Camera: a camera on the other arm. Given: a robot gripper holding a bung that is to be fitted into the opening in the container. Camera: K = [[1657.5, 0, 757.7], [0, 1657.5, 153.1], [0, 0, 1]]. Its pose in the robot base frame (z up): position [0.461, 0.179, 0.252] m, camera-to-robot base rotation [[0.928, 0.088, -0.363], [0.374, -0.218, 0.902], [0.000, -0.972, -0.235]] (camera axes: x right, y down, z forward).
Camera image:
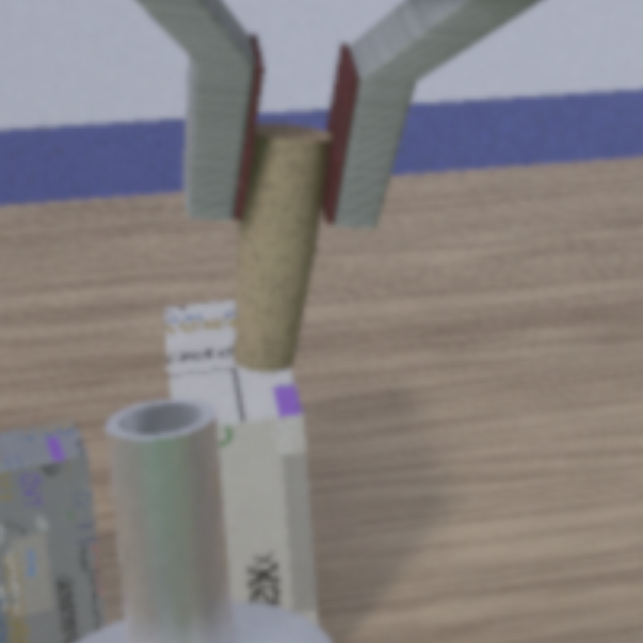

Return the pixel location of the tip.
x=263, y=362

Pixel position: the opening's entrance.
x=161, y=418

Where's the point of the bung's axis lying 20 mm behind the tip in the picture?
x=277, y=241

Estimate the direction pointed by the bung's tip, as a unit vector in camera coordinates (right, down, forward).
[-0.16, 0.97, 0.18]

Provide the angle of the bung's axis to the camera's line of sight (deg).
71

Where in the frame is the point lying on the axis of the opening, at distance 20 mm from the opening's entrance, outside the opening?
x=150, y=295

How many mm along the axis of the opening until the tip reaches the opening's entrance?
5.7 mm

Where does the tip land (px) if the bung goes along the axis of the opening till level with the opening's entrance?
x=266, y=396

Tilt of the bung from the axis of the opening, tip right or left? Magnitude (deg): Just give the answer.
10 degrees left

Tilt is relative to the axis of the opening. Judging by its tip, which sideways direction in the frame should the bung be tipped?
Right

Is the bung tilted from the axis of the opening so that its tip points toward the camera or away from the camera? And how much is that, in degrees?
0 degrees

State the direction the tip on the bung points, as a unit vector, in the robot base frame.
[-0.13, -0.11, -0.99]

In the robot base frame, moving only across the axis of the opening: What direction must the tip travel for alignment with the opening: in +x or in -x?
-x

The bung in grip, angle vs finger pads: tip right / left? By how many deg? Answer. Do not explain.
0 degrees

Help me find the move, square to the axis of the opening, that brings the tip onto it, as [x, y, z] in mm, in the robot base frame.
[-9.1, -13.6, 0.0]

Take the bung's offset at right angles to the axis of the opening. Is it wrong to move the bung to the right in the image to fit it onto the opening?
Yes

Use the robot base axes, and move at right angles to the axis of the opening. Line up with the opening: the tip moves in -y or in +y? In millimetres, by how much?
13.6 mm -y

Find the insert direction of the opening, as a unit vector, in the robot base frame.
[0.00, 0.00, -1.00]

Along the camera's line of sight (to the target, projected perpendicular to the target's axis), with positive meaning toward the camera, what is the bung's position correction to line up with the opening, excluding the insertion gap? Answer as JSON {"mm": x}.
{"mm": 4.3}

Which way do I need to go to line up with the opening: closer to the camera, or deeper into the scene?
Closer to the camera.
